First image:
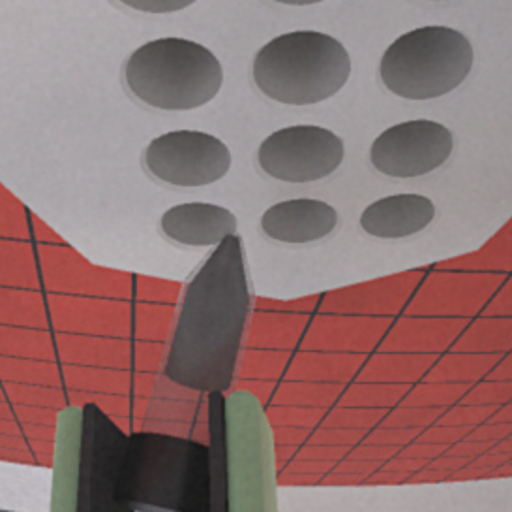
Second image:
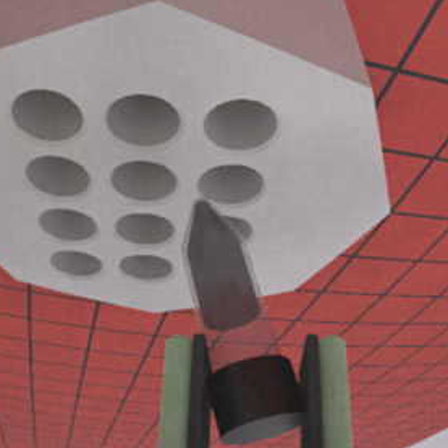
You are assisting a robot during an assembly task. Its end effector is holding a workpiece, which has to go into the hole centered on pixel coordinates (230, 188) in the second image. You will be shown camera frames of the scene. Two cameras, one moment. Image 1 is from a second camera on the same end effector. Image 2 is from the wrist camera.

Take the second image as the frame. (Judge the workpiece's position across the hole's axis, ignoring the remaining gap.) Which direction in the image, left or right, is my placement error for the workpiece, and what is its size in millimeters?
Left, 7.2 mm
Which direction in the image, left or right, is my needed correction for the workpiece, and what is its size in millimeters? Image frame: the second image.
Right, 7.2 mm
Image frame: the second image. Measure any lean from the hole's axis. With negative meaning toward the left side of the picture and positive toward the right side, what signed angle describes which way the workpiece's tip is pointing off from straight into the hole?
-11°
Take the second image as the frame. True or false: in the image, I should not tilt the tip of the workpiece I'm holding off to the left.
True
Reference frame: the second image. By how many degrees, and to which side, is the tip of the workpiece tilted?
11° to the left
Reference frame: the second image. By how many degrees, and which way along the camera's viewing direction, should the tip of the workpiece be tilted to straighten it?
2° toward the camera
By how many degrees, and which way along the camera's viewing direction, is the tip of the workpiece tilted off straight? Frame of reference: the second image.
2° away from the camera
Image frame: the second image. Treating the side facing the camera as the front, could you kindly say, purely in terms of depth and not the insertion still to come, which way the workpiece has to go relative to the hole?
Toward the back
